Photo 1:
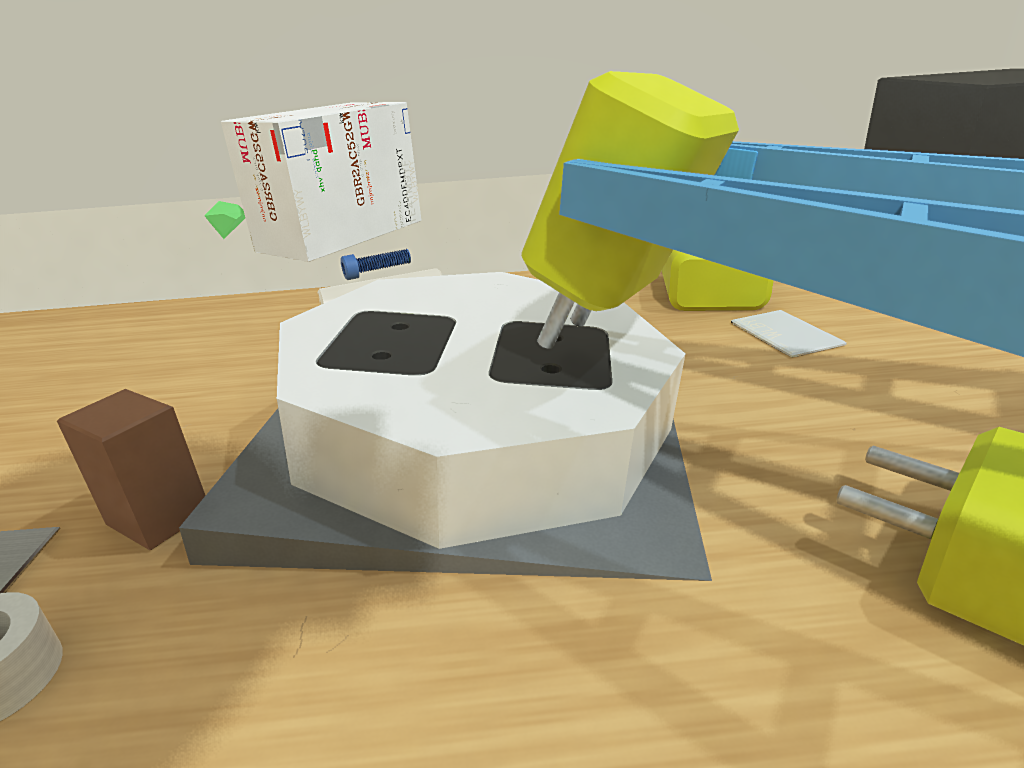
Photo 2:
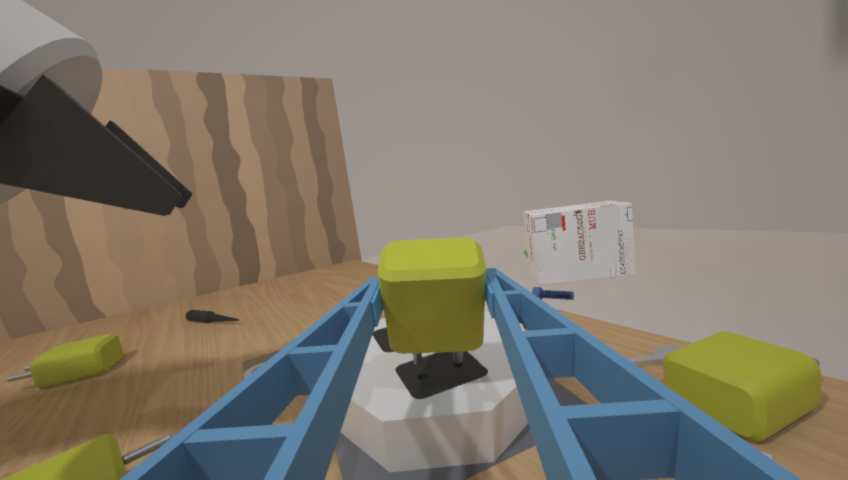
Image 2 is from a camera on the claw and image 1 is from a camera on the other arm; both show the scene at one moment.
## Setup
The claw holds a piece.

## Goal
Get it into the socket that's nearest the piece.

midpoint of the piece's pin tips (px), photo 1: (561, 333)
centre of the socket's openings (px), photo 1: (552, 352)
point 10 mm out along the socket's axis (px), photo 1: (555, 317)
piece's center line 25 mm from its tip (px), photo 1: (601, 250)
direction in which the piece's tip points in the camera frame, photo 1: [-0.34, 0.75, 0.57]
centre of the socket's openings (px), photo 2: (440, 370)
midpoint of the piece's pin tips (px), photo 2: (438, 361)
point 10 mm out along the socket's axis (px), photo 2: (438, 351)
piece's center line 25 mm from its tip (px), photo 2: (435, 322)
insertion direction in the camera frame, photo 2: [0.09, 0.97, 0.23]
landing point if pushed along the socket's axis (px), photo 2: (439, 373)
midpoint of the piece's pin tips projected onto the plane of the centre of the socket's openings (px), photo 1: (559, 355)
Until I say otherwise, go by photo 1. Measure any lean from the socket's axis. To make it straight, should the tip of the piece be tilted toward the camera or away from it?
The tip should be tilted 6.2° toward the camera.
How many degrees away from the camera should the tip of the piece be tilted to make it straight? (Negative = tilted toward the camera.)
-6.2°
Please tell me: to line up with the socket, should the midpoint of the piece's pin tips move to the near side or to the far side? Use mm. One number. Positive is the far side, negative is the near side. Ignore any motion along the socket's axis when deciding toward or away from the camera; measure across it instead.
2
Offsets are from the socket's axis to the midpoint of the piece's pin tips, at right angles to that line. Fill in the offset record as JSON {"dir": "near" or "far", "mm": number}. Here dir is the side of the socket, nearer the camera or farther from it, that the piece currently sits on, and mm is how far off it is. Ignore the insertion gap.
{"dir": "near", "mm": 2}
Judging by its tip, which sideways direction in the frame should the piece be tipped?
Right
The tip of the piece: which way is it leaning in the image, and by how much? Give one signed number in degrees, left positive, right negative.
18.2°
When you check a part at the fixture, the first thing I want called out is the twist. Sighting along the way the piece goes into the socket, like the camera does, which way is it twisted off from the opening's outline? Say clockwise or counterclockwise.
clockwise
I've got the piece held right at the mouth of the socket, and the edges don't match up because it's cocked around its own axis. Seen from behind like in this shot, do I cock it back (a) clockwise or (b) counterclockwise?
b
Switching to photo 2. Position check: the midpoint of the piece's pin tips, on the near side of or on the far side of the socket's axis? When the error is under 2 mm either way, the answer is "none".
near side
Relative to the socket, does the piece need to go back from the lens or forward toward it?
Back from the lens, 2 mm.
